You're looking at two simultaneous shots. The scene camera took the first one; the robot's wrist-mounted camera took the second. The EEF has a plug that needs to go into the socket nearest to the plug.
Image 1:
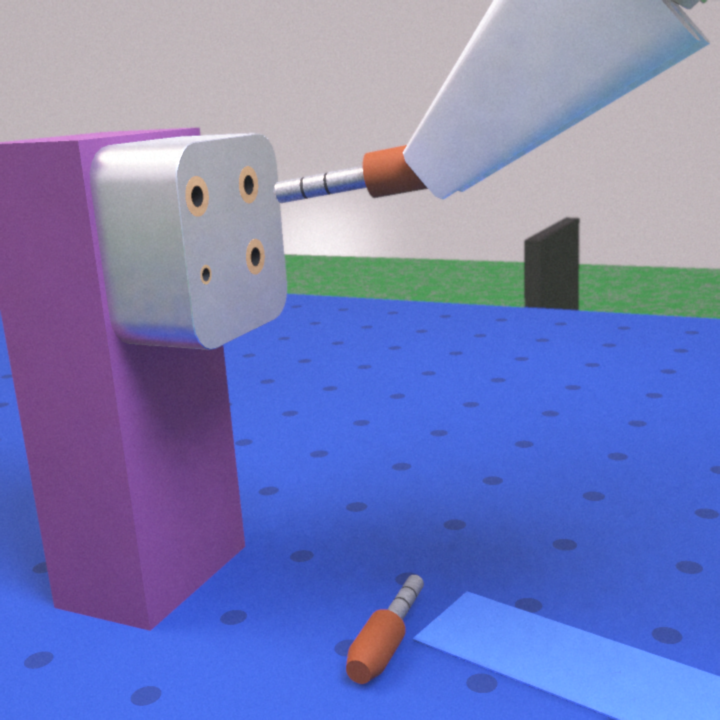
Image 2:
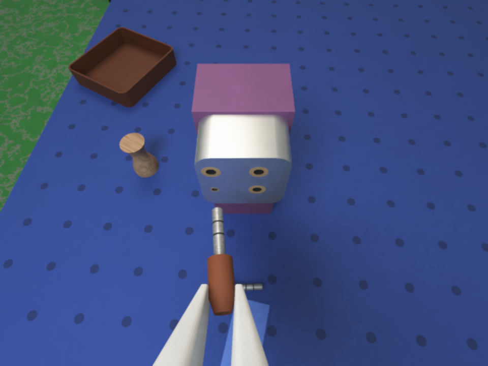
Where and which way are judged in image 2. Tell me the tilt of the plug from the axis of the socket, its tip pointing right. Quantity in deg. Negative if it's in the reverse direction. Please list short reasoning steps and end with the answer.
Tip at [217, 209]
50 mm back along its center line: [222, 299]
If it were straight, that would be at [212, 303]
The difference has a component of 9.3 px right
At about 2.08 px/mm, that's 9.3 / 2.08 = 4.5 mm
Its back end leans asin(4.5 / 50) = 5° that way, so its tip points left
=> -5
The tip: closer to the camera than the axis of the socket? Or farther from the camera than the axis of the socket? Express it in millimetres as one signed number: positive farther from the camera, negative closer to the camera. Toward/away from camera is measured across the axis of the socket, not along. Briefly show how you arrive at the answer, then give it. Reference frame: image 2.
Image 2: tip at [217, 209], socket at [210, 172]
Image 1: tip at [276, 193], socket at [197, 196]
Let g be the gap along the axis, d the offset away from image 2's camera, and s the offset to the right in image 2
s ≈ 5.1 mm
In image 2 it looks 21.2 mm out along the axis: 0.86 g + 0.5 d - 0.01 s = 21.2
In image 1 it looks -0.6 mm across the axis (down is positive): 1.0 d = -0.6
Solving: g = 25.1 mm, d = -0.6 mm
=> -0.6
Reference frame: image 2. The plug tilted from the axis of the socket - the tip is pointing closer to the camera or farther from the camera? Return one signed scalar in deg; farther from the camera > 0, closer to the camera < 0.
9
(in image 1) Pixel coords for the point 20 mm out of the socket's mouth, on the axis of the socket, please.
[253, 195]
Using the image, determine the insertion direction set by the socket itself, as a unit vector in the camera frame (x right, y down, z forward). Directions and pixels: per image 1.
[-0.91, -0.07, 0.41]
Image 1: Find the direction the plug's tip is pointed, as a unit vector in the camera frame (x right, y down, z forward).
[-0.93, 0.10, 0.35]
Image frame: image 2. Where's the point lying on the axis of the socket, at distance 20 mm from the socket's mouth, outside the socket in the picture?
[208, 201]
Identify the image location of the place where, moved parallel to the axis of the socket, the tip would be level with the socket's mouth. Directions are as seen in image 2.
[219, 172]
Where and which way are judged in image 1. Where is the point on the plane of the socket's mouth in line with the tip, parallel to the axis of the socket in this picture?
[206, 194]
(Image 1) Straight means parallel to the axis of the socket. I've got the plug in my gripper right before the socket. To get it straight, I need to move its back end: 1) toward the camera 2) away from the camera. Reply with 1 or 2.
1
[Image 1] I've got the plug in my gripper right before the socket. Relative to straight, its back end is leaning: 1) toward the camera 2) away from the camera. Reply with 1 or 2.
2
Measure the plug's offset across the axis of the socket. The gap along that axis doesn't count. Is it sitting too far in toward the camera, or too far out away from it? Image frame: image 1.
Too far out away from it
